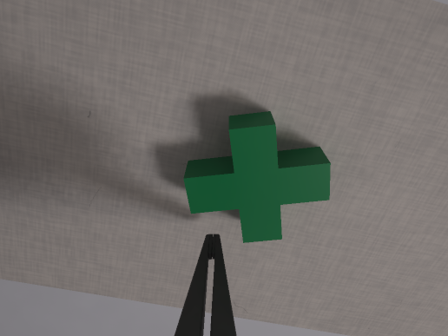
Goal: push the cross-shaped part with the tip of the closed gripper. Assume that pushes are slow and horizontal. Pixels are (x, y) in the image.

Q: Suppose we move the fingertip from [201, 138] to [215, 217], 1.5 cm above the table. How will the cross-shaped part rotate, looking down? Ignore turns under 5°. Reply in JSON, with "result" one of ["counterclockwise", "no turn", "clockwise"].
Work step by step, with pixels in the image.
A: In the image, it goes mostly down.
The center of mass is at [256, 179]. Projected to the push's height, it's at [257, 185].
The push's line passes left of the center of mass.
Pushing down, left of the center of mass, turns it counterclockwise.
Answer: {"result": "counterclockwise"}
